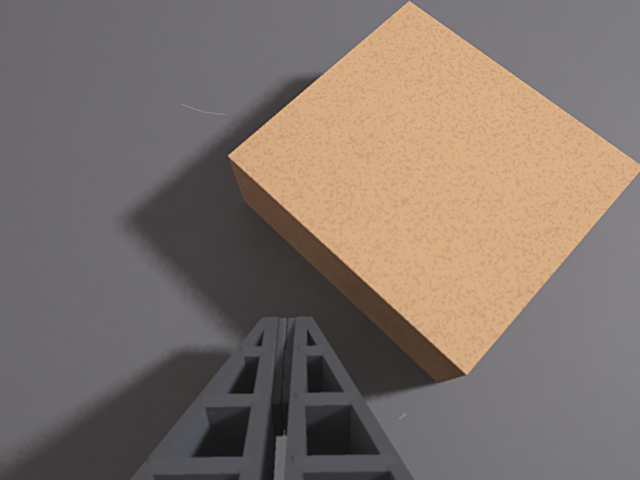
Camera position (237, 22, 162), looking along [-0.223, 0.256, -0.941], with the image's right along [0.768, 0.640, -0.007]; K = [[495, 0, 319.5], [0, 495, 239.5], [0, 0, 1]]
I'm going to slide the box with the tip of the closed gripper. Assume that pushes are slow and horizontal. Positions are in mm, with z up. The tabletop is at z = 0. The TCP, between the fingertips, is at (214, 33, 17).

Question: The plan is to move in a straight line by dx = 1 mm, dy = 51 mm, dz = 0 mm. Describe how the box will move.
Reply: It slides along with almost no turn.
